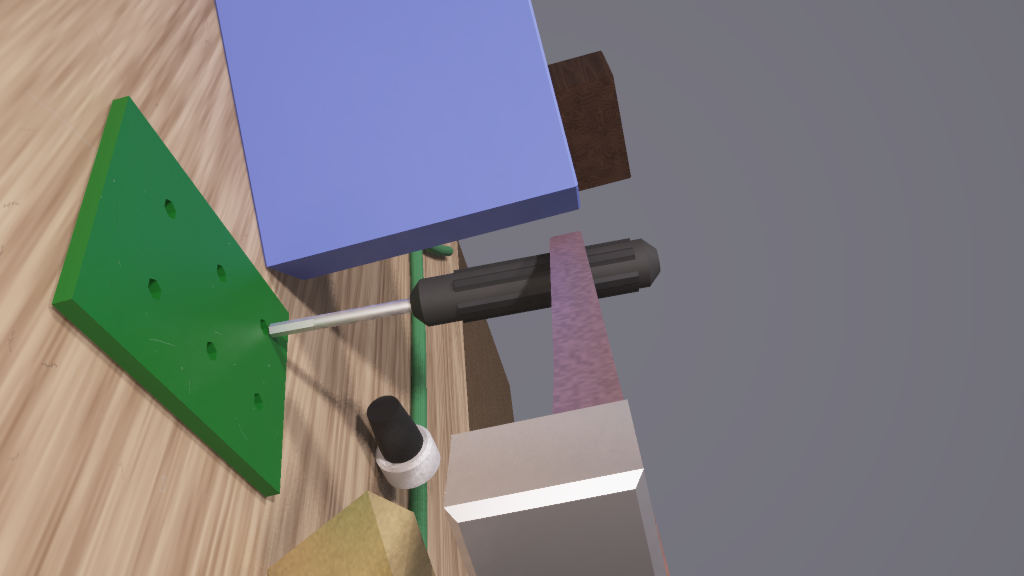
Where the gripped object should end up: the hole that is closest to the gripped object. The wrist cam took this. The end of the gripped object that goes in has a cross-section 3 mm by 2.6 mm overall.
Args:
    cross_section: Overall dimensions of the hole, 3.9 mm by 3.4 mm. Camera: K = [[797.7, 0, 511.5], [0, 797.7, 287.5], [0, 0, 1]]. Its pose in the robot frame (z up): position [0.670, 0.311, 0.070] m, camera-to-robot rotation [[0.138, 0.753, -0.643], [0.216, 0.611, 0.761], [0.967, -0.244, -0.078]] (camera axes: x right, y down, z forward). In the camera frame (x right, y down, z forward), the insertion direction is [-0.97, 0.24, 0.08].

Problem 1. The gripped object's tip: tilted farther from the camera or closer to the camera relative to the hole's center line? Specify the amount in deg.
Closer, 2 degrees

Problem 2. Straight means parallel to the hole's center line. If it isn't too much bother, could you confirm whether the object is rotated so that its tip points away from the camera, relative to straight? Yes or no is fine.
No

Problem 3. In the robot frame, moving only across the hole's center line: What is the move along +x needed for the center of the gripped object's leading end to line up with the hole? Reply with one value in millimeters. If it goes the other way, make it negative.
0.7

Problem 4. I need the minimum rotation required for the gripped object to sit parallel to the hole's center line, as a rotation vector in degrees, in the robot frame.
[4, -2, 0]

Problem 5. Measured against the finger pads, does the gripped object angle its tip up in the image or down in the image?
Up

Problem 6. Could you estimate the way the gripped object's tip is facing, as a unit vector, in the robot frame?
[-0.03, -0.07, -1.00]

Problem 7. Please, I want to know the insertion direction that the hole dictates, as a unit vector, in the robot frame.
[0.00, 0.00, -1.00]

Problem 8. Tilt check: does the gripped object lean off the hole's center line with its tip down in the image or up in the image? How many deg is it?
Up, 4 degrees

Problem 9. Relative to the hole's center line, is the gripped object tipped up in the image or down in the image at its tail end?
Down

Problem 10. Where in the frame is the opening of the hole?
[264, 327]

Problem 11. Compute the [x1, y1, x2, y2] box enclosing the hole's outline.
[260, 319, 267, 335]

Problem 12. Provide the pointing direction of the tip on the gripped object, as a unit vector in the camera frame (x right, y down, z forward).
[-0.98, 0.18, 0.05]

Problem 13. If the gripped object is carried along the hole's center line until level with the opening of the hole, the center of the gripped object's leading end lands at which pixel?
[269, 331]

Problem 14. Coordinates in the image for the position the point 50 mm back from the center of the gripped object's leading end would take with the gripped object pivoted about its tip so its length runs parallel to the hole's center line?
[496, 273]
